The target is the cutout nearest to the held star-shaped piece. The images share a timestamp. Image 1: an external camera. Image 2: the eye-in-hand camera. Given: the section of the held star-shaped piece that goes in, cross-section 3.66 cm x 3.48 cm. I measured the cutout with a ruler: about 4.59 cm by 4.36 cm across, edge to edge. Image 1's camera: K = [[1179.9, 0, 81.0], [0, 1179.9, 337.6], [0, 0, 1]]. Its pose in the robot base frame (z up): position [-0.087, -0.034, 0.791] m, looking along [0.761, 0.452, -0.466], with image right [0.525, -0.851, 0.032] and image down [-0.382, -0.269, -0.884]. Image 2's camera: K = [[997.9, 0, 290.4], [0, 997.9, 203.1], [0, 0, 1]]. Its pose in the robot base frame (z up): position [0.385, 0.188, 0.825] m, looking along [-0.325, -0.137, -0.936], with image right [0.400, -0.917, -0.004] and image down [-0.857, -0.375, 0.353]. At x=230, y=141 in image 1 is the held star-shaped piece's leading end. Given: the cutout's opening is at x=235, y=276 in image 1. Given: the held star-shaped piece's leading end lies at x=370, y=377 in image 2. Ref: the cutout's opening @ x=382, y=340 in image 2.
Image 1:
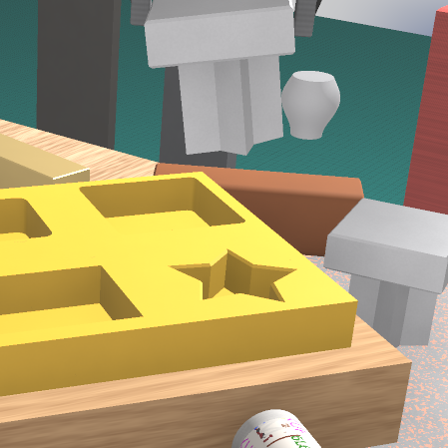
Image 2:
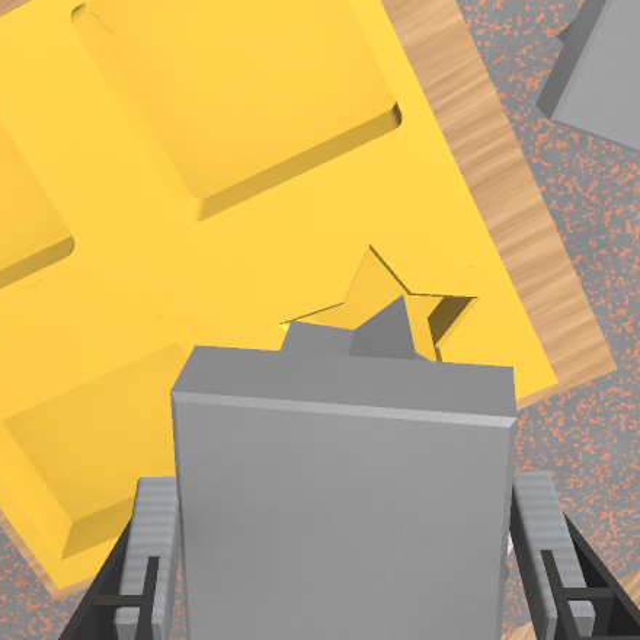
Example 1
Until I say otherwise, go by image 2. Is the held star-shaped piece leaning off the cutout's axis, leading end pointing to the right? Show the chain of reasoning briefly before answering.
Leading end at x=370, y=377
50 mm back along its center line: x=339, y=545
If it were straight, that would be at x=394, y=550
The difference has a component of 53.8 px to the left
At about 6.71 px/mm, that's 53.8 / 6.71 = 8.0 mm
Its tail end leans asin(8.0 / 50) = 9° that way, so its leading end points to the right
So: Yes

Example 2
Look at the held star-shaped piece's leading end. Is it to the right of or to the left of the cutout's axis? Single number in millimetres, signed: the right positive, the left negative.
-3.7

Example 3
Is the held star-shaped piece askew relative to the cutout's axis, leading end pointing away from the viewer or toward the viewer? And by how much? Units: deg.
2 degrees away

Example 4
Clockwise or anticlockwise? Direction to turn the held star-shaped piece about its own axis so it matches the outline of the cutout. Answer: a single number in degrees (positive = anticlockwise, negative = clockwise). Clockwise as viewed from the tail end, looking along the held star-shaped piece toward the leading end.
26

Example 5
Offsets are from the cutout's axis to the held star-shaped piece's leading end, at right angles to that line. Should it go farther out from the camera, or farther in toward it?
Farther out from the camera, 17.8 mm.

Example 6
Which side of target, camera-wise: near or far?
Near.

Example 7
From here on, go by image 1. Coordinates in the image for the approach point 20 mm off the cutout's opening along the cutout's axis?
x=240, y=226

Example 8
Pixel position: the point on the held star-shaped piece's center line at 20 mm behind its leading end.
x=226, y=87

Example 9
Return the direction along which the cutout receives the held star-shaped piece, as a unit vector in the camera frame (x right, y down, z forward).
[-0.03, 0.88, 0.47]

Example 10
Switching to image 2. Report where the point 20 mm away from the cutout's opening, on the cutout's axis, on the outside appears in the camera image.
x=389, y=382

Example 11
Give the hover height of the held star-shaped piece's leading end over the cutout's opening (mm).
46.3

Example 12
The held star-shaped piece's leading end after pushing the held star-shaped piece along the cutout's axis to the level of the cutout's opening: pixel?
x=356, y=277

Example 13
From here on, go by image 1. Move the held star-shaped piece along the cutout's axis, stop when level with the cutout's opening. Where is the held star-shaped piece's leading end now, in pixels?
x=219, y=256

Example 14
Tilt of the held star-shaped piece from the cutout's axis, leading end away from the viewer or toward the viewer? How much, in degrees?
0 degrees
